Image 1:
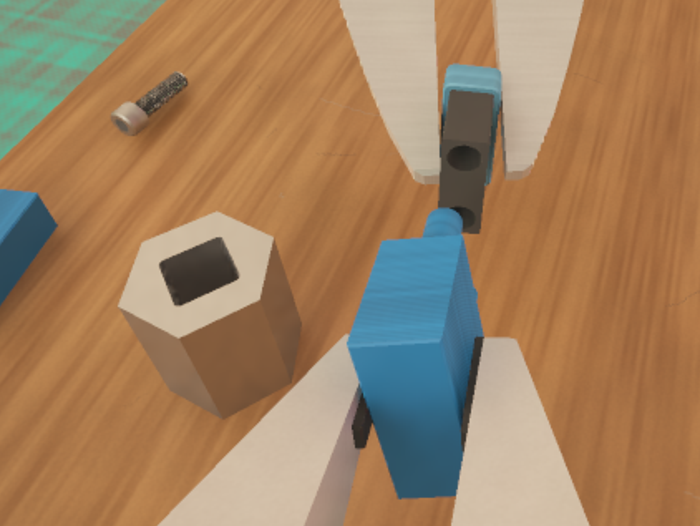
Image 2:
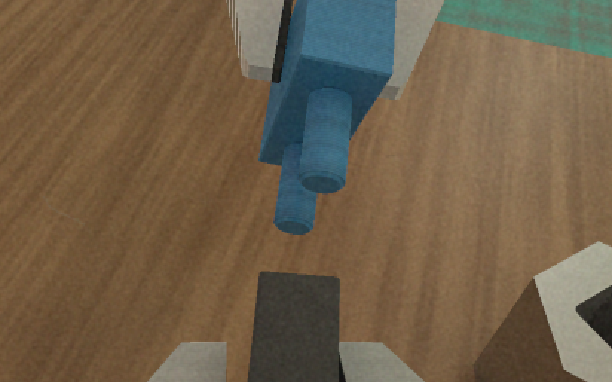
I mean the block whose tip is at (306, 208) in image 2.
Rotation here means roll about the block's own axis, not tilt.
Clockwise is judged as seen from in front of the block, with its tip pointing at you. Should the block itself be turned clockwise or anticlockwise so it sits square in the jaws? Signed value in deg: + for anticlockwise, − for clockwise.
7

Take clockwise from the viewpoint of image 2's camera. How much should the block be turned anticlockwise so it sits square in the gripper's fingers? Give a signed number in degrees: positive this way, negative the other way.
7

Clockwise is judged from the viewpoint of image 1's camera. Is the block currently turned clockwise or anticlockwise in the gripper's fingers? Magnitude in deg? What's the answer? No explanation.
Anticlockwise, 7°

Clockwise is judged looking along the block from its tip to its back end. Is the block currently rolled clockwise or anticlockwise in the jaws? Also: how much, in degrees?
Clockwise, 7°

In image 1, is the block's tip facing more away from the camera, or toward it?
Away
